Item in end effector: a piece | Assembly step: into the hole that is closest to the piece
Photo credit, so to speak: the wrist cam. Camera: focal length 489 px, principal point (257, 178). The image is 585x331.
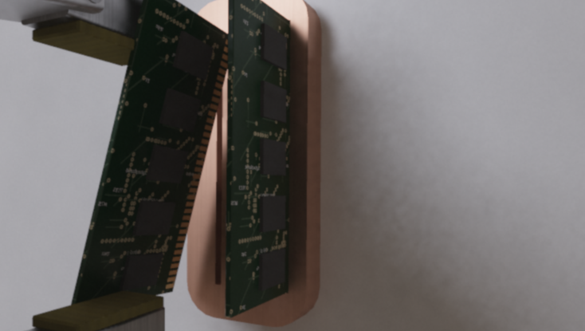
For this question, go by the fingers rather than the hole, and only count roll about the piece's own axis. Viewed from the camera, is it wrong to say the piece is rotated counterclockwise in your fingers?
Yes

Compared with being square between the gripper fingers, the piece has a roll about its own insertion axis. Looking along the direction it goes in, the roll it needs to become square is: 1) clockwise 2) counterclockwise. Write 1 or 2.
2

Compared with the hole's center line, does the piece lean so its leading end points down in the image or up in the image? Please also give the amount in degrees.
Down, 3.4 degrees

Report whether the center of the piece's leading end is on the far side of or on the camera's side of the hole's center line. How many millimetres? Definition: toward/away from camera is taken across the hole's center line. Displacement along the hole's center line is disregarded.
Far side, 2 mm

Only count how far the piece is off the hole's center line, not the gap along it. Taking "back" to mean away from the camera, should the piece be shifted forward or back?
forward

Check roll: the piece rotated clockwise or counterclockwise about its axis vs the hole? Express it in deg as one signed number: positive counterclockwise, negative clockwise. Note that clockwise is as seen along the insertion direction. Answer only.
-13.6

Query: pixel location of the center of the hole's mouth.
(219, 157)

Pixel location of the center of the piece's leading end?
(201, 165)

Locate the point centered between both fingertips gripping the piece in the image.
(143, 178)

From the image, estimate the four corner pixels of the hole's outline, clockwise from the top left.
(217, 35), (223, 35), (220, 280), (215, 280)

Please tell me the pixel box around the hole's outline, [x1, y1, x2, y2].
[215, 35, 223, 280]

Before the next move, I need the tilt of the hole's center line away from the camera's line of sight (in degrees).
32.7 degrees

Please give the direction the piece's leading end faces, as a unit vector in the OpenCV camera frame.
[0.47, 0.08, 0.88]

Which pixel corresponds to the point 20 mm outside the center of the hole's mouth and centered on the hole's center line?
(177, 153)

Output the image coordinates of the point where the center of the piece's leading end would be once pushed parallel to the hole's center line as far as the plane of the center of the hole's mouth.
(213, 166)
